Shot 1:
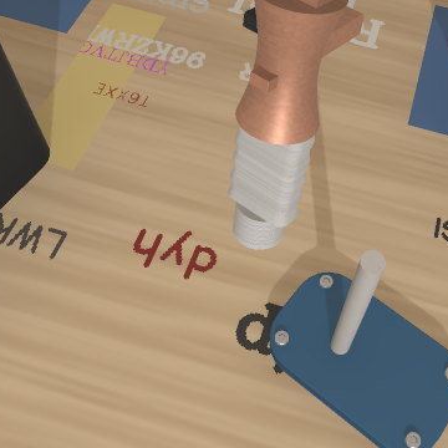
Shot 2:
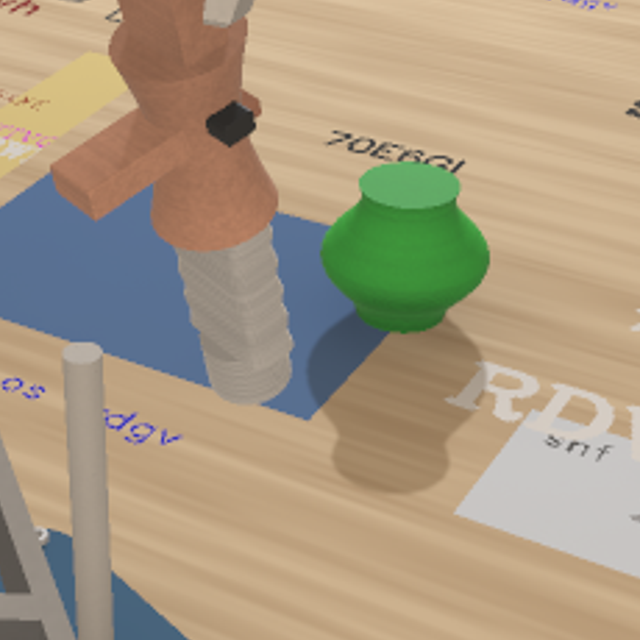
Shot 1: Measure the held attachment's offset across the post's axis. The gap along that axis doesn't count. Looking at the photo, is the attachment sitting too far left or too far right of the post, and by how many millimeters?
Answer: Too far left, 24.7 mm
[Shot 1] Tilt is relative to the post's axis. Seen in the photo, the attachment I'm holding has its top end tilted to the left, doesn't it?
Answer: No
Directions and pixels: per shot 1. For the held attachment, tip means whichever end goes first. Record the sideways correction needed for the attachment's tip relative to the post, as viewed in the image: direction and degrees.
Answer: Right, 2°
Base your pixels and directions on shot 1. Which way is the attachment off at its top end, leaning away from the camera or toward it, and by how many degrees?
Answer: Away from the camera, 16°
